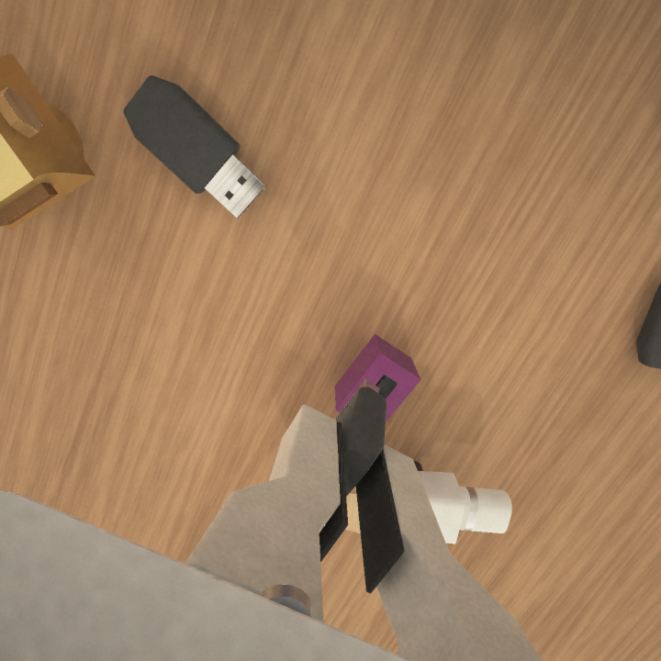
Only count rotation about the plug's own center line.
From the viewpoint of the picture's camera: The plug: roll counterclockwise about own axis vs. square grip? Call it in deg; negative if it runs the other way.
-4.1

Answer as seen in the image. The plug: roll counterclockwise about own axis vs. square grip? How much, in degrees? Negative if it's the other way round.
-4.1

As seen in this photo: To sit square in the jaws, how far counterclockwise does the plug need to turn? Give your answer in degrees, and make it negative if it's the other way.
4.1
